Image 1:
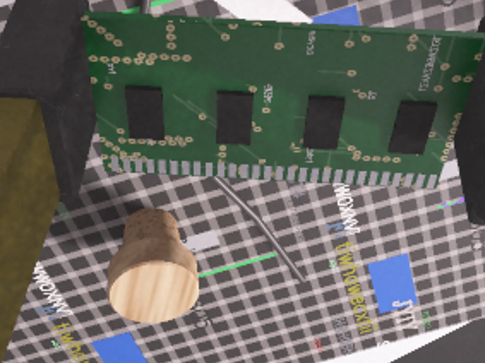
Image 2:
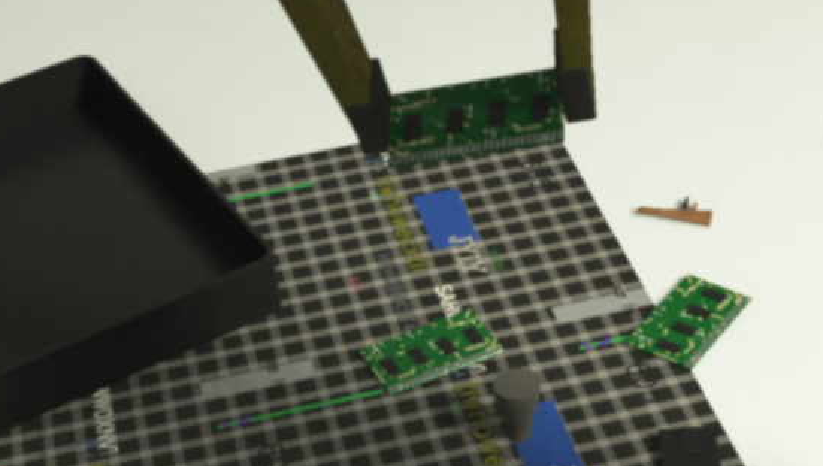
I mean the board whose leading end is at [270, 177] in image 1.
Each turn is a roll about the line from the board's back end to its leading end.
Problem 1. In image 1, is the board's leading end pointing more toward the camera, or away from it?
away
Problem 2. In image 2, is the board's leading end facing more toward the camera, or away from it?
toward
